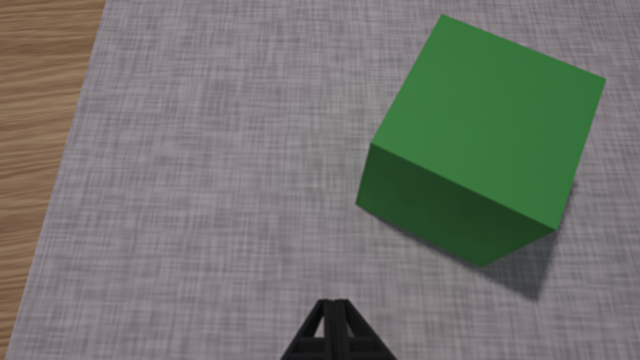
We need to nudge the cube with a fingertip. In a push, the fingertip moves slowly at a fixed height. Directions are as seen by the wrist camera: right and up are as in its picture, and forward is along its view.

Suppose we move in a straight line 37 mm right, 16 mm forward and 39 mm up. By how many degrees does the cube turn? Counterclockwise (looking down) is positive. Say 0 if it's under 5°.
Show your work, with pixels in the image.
The push goes from (333, 307) to (429, 190).
In the image, it goes mostly up.
The center of mass is at (463, 150). Projected to the push's height, it's at (451, 166).
The push's line passes through the center of mass.
Pushing up, through the center of mass, slides it with almost no turn.
Answer: 0
